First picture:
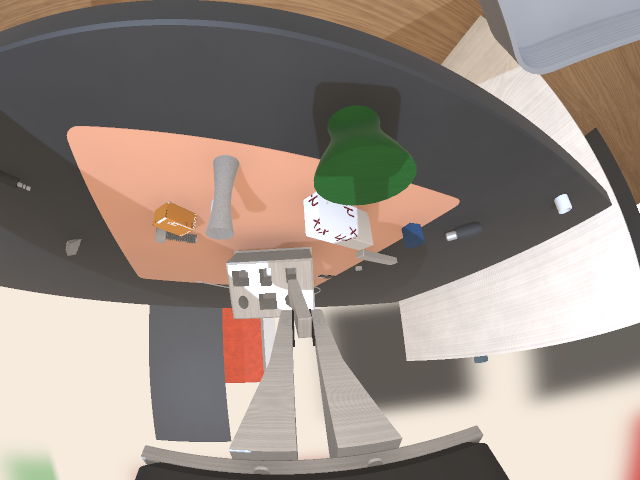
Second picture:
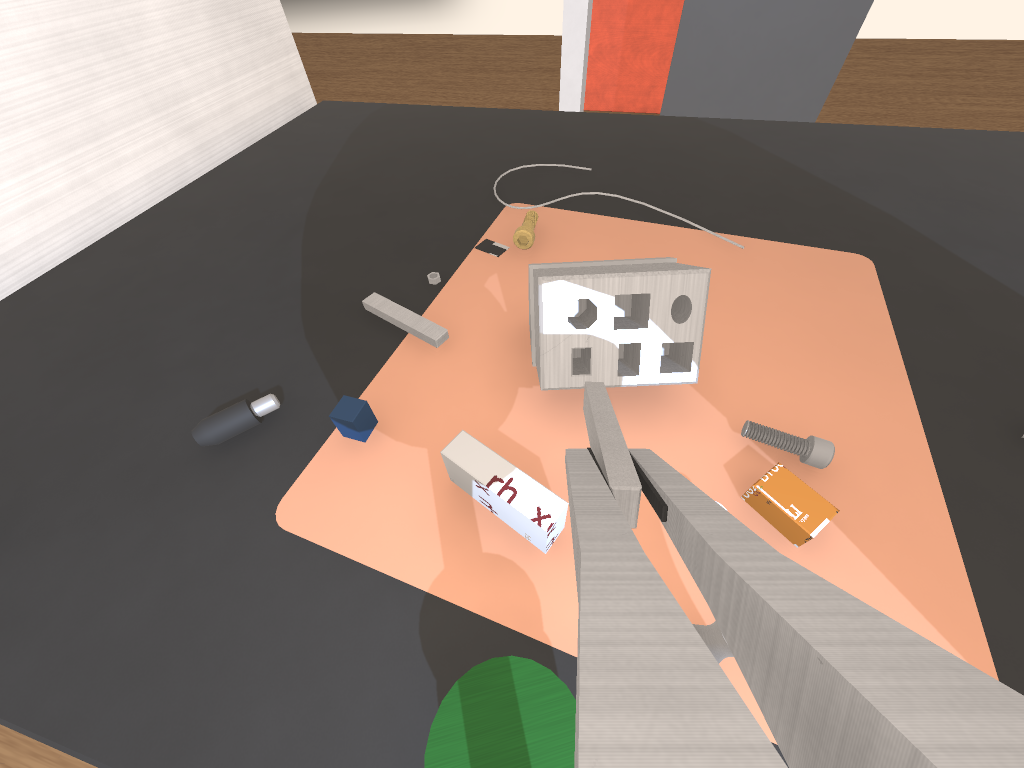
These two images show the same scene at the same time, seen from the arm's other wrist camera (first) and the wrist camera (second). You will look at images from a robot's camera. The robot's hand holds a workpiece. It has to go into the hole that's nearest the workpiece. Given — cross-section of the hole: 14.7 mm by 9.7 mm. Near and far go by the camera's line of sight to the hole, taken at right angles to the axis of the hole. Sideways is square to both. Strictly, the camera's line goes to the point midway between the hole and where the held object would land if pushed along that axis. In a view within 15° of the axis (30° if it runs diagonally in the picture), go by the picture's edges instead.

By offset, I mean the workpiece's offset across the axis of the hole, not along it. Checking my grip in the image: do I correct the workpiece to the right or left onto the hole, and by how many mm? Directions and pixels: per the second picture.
Right, 3 mm
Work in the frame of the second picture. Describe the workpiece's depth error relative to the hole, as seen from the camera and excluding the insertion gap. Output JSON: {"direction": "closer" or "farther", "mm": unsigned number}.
{"direction": "farther", "mm": 1}
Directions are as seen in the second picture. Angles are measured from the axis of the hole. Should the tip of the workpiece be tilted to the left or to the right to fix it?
The tip should be tilted to the left.
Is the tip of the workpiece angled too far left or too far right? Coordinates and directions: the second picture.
Too far right
